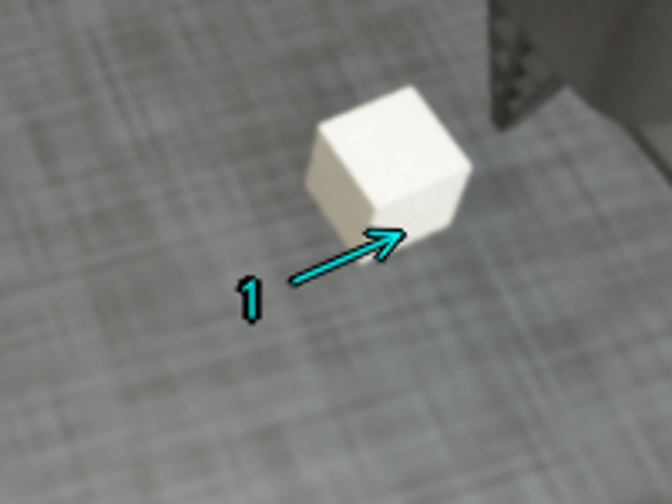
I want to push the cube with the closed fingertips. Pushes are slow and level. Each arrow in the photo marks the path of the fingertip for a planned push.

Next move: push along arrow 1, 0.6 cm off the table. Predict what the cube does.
It slides, and turns counterclockwise by about 25° (seen from above).

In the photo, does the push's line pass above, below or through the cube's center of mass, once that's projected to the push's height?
Below it

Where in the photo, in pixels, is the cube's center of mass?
(385, 176)

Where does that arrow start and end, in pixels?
From (293, 281) to (399, 234)
